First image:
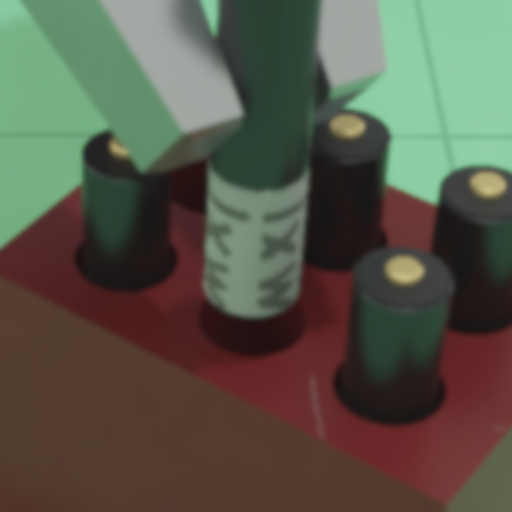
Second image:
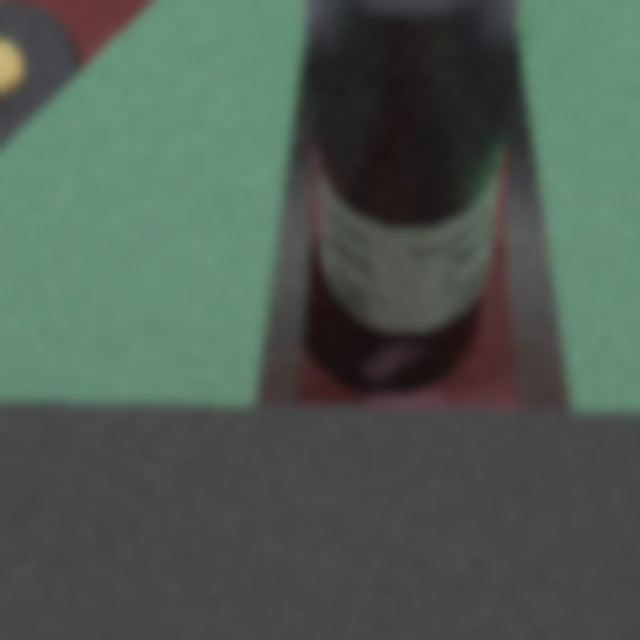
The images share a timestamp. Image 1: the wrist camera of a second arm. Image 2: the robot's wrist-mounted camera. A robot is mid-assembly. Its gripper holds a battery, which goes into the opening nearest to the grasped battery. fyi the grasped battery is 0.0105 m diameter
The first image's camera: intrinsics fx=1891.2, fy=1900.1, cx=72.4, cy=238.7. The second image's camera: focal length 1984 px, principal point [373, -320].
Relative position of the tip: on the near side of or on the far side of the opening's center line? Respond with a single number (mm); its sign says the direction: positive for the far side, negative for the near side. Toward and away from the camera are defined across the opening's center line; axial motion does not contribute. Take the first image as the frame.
-2
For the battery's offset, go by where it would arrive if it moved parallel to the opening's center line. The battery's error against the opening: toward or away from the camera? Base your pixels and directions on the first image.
Toward
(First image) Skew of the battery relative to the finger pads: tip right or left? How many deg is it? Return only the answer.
0°
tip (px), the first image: [251, 287]
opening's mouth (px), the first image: [252, 319]
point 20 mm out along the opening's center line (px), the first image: [261, 181]
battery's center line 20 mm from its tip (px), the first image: [260, 144]
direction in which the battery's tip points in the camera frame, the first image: [0.01, 0.77, 0.64]
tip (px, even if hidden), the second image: [406, 250]
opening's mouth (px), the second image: [387, 300]
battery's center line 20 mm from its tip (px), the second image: [409, 122]
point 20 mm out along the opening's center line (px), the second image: [387, 185]
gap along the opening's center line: 6 mm
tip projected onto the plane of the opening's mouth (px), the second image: [405, 282]
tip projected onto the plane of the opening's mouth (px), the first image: [248, 328]
